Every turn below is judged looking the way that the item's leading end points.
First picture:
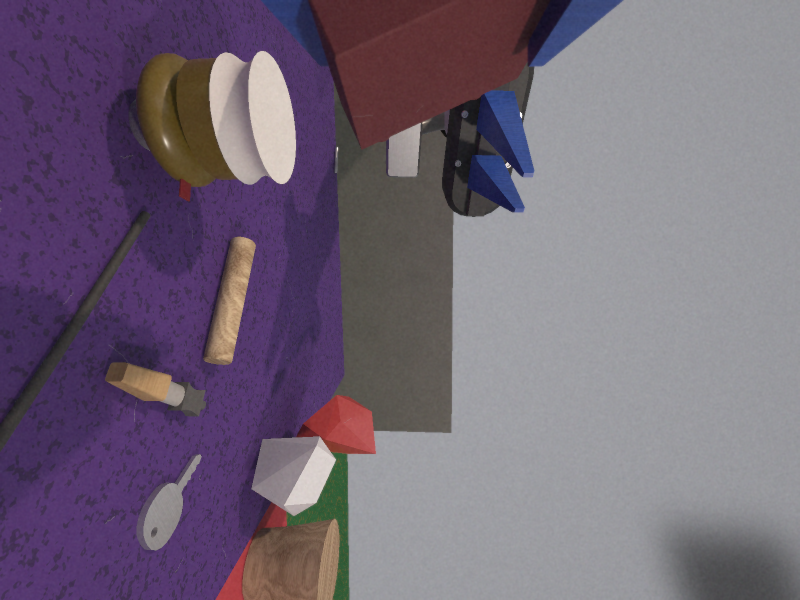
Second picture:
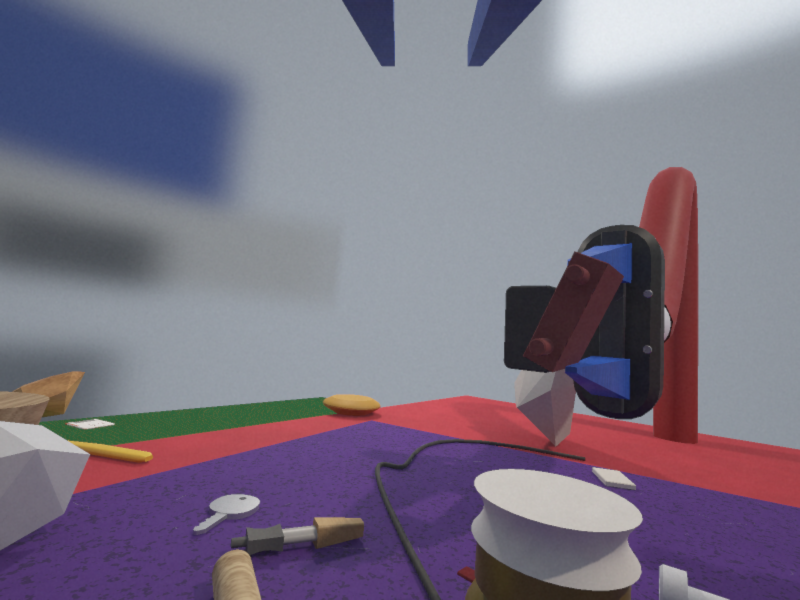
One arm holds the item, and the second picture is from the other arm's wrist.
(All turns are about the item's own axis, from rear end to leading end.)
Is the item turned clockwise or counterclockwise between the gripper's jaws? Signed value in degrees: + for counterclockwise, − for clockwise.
24
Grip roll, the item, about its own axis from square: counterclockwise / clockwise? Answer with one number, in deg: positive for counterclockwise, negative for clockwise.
24
